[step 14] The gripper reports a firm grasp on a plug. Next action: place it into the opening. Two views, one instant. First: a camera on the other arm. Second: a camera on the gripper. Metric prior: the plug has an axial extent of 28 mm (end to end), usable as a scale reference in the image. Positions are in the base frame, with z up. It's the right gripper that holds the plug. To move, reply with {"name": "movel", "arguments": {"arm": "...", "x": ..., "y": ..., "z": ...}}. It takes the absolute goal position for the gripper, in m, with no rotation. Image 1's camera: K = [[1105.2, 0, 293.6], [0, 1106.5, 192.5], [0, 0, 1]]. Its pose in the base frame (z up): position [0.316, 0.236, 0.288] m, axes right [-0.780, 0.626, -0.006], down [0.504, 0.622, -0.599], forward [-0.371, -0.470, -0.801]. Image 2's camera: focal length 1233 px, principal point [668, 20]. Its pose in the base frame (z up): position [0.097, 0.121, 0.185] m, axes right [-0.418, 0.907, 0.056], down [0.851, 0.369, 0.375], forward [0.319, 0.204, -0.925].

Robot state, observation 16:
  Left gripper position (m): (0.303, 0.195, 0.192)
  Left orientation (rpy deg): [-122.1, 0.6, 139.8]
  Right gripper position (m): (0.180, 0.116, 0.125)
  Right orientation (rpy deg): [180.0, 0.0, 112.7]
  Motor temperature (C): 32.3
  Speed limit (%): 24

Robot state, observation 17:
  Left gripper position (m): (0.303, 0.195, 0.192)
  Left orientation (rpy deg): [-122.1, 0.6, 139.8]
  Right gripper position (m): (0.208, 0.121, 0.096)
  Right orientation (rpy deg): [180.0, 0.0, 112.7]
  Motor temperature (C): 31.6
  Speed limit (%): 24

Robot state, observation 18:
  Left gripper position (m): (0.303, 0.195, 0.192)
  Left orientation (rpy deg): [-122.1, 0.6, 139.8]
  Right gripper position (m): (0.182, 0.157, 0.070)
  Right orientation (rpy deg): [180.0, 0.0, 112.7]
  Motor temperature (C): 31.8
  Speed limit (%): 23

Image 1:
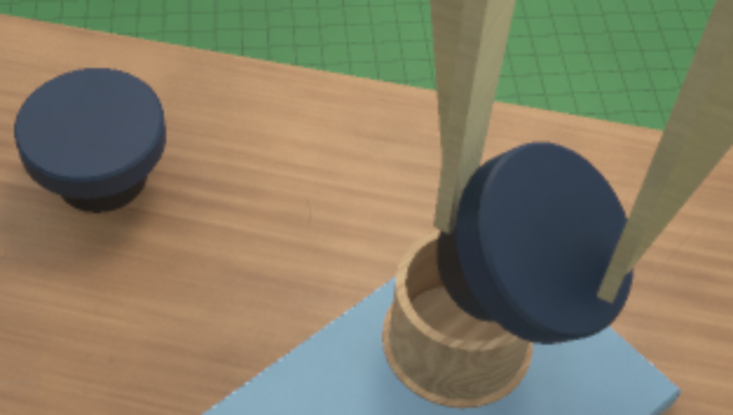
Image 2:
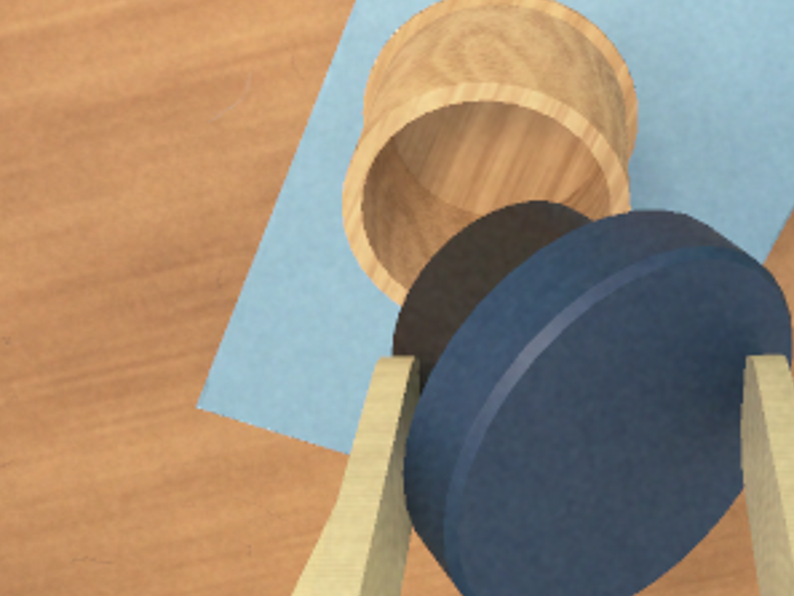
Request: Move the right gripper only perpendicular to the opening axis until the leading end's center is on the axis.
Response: {"name": "movel", "arguments": {"arm": "right", "x": 0.180, "y": 0.153, "z": 0.070}}
